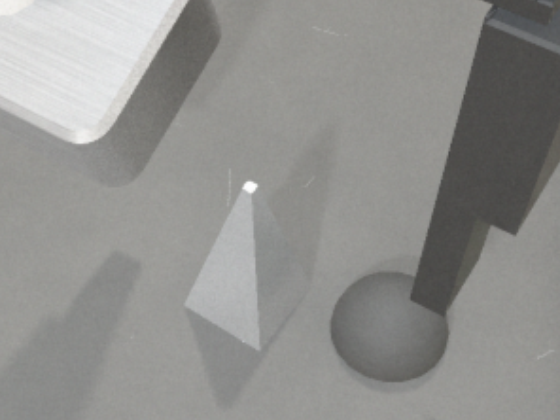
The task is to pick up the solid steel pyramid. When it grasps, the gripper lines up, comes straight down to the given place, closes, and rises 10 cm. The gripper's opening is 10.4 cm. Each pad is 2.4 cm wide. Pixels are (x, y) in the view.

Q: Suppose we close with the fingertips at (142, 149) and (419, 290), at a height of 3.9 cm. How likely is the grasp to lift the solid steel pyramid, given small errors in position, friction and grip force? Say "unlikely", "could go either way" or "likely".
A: likely
